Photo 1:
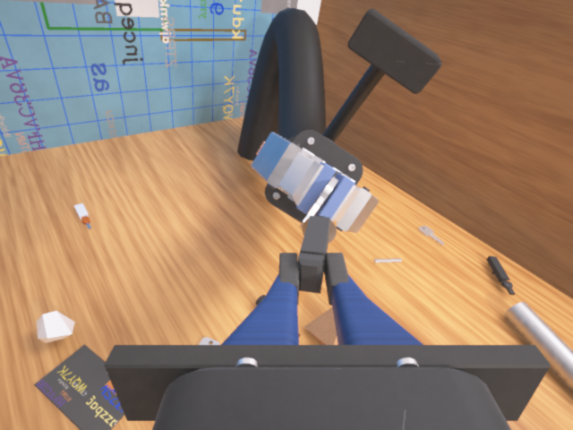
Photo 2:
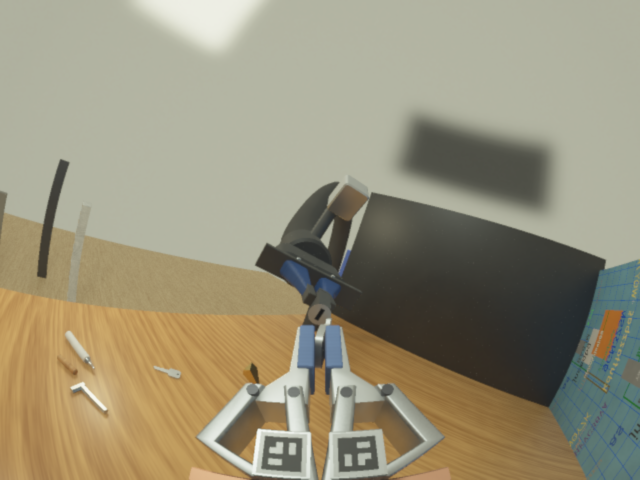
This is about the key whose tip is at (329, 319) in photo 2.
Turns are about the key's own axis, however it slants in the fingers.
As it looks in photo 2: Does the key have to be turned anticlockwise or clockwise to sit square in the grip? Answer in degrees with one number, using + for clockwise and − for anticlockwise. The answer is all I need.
-2
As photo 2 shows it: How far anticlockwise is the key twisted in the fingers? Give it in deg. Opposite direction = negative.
-2
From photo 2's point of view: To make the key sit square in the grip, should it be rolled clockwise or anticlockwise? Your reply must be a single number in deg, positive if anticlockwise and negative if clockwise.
+2
